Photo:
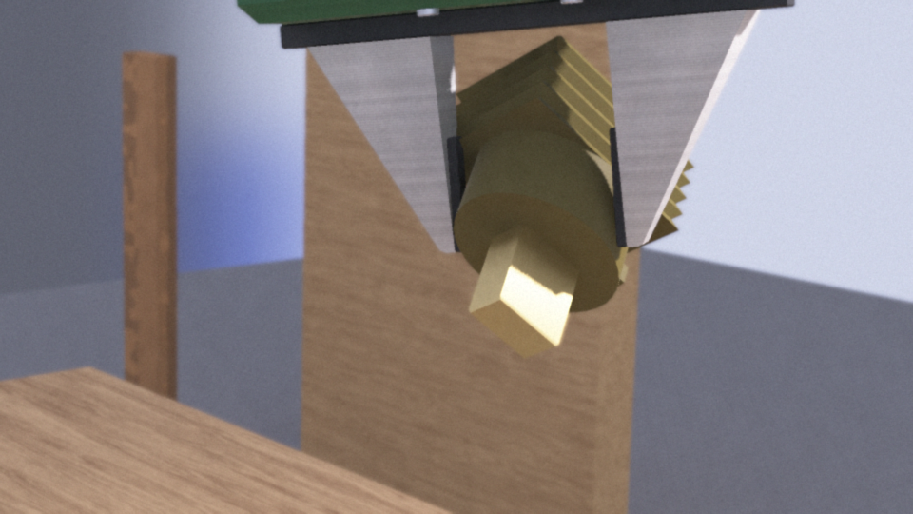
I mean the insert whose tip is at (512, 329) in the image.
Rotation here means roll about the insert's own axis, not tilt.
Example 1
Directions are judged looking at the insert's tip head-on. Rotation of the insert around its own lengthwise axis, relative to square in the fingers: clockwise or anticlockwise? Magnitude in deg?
anticlockwise, 28°
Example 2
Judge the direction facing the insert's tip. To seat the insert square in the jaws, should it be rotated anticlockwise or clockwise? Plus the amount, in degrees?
clockwise, 28°
